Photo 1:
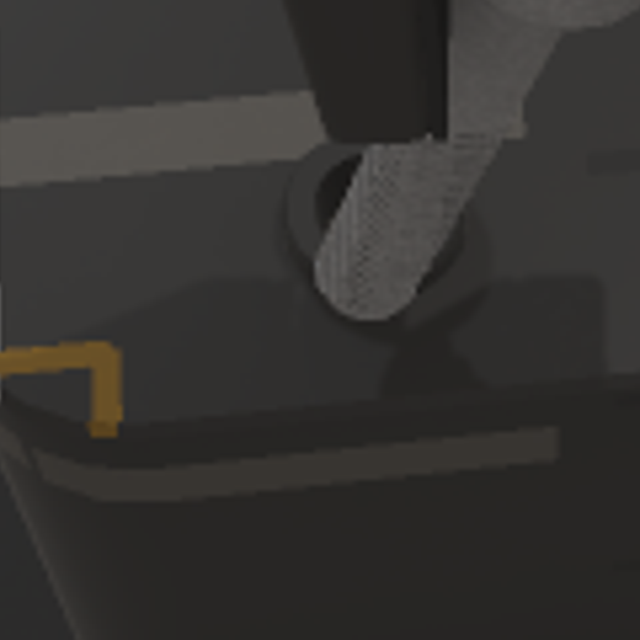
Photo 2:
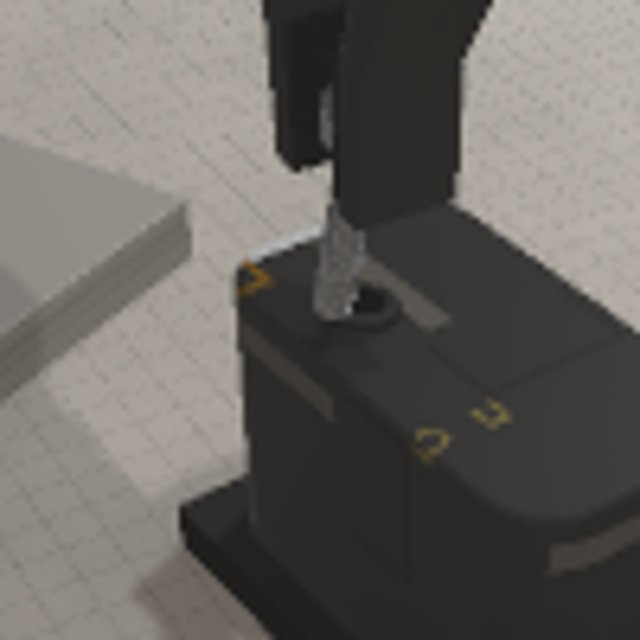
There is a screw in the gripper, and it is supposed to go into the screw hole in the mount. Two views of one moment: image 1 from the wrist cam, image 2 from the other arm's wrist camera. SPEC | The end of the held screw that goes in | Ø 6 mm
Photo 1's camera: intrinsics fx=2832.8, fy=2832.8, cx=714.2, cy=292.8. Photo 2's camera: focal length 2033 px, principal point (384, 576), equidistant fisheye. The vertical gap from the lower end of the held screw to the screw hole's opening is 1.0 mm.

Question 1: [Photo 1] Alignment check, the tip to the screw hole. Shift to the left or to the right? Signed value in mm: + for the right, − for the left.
1.1
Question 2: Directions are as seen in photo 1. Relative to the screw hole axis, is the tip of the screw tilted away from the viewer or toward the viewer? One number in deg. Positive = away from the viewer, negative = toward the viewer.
3
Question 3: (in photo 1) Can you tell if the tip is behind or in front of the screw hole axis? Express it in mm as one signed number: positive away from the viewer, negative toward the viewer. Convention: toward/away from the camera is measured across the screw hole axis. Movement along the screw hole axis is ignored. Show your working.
Photo 1: tip at (364, 275), screw hole at (373, 203)
Photo 2: tip at (332, 305), screw hole at (365, 301)
Let g be the gap along the axis, d the offset away from photo 1's camera, and s the offset to the right in photo 1
s ≈ -1.1 mm
In photo 1 it looks -4.0 mm out along the axis: 0.5 g + 0.86 d + 0.01 s = -4.0
In photo 2 it looks -0.4 mm out along the axis: 0.83 g + 0.34 d - 0.45 s = -0.4
Solving: g = 1.1 mm, d = -5.3 mm
=> -5.3
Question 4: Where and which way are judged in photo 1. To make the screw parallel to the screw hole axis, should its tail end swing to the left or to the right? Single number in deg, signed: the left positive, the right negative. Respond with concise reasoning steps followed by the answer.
Tip at (364, 275)
20 mm back along its center line: (457, 99)
If it were straight, that would be at (336, 86)
The difference has a component of 118.0 px to the right
At about 19.88 px/mm, that's 118.0 / 19.88 = 5.9 mm
Its tail end leans asin(5.9 / 20) = 17° that way, so its tip points to the left
=> 17
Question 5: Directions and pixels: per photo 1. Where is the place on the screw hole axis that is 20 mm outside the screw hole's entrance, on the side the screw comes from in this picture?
(348, 10)
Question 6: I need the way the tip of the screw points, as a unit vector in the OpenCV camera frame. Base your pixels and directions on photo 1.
[-0.34, 0.44, 0.83]
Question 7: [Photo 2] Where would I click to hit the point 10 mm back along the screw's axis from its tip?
(339, 260)
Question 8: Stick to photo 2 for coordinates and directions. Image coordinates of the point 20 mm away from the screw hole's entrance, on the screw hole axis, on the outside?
(362, 185)
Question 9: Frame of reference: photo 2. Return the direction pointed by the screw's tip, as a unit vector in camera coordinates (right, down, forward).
[-0.13, 0.53, 0.84]
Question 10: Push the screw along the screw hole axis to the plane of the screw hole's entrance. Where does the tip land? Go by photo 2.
(332, 311)
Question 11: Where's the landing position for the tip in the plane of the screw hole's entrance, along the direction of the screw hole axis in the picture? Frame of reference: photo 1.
(365, 283)
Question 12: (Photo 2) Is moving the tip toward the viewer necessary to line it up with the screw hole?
no
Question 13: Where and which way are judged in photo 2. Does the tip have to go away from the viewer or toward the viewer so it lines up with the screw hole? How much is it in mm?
2.1 mm away
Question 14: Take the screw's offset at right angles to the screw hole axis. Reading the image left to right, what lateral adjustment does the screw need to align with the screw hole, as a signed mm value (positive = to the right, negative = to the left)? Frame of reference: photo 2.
+4.8 mm
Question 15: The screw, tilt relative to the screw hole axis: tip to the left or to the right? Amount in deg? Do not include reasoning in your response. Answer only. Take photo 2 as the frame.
8 degrees left
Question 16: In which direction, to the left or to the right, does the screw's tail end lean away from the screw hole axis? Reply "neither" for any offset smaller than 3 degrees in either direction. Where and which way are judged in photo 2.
right
